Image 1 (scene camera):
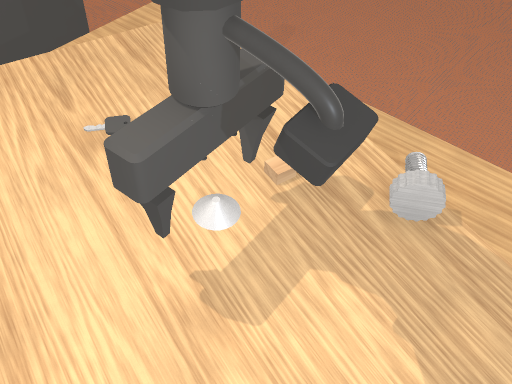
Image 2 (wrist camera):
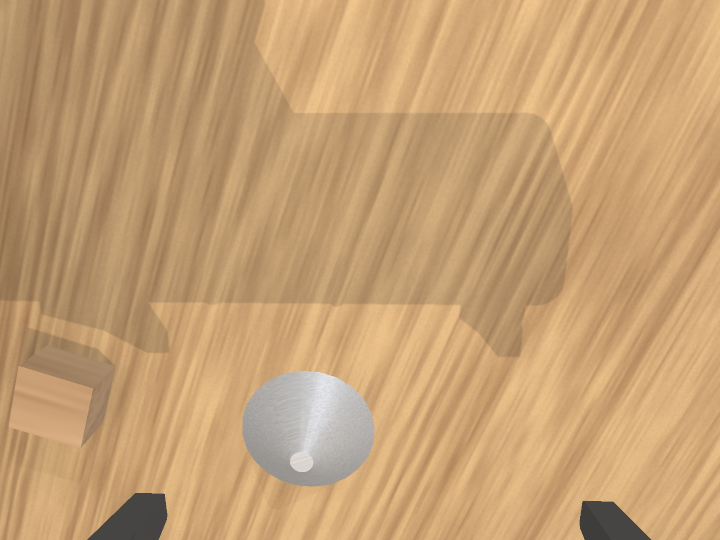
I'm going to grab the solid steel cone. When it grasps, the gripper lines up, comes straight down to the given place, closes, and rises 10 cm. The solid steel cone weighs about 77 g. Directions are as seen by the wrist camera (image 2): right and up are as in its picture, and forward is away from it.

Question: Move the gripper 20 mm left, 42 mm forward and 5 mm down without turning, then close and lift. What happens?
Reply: It slips out of the fingers as they lift.

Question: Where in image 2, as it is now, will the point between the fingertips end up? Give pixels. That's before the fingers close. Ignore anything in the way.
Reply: (306, 463)

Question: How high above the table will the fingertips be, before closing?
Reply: 10 mm
